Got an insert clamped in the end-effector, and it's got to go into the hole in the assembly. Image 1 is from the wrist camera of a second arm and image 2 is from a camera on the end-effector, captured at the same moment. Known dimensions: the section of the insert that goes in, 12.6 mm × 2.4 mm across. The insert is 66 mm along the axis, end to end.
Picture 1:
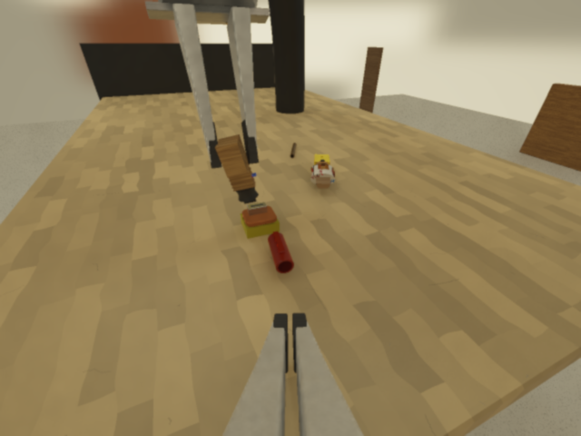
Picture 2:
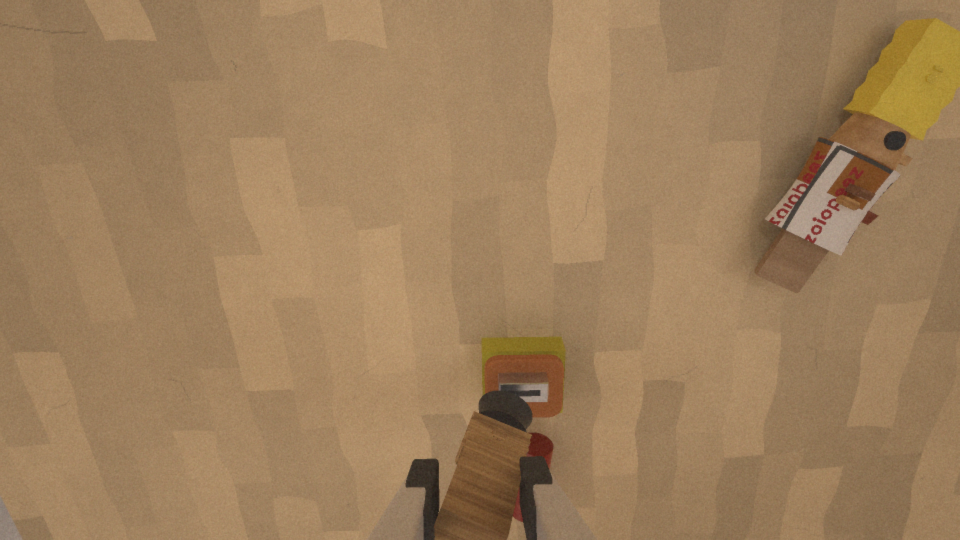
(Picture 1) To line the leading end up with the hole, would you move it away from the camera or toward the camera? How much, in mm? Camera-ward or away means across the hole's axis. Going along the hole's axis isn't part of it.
away, 1 mm

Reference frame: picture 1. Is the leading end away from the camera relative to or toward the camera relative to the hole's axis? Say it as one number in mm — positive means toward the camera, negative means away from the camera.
1

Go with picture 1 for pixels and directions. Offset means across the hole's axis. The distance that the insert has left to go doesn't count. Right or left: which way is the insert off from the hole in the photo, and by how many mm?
Left, 6 mm

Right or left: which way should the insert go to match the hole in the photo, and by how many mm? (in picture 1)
Right, 6 mm

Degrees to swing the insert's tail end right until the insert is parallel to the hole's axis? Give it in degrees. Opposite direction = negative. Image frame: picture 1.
13

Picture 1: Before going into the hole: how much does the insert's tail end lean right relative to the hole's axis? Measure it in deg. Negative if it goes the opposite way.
-13

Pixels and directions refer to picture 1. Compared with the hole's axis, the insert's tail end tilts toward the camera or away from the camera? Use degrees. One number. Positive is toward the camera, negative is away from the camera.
3

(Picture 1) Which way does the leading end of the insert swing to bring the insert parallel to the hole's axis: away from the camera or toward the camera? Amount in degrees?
toward, 3 deg

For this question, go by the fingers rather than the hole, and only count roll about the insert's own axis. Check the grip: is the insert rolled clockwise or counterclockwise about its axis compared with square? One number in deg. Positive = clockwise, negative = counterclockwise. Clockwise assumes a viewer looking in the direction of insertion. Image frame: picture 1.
18

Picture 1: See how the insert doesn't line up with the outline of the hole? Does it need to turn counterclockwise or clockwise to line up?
counterclockwise
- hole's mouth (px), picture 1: [256, 205]
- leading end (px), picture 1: [250, 202]
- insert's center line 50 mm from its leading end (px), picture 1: [233, 157]
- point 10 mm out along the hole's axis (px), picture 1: [256, 196]
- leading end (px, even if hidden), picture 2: [508, 400]
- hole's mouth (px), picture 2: [523, 393]
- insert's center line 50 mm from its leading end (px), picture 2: [478, 499]
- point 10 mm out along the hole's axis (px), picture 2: [526, 408]
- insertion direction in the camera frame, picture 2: [0.00, -0.37, 0.93]
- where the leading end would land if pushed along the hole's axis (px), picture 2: [507, 393]
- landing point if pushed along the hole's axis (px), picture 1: [250, 206]

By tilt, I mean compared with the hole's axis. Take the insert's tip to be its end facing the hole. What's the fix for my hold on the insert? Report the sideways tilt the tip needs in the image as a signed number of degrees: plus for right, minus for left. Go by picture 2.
-13°

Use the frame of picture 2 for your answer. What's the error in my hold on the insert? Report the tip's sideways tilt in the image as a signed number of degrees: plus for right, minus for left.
13°
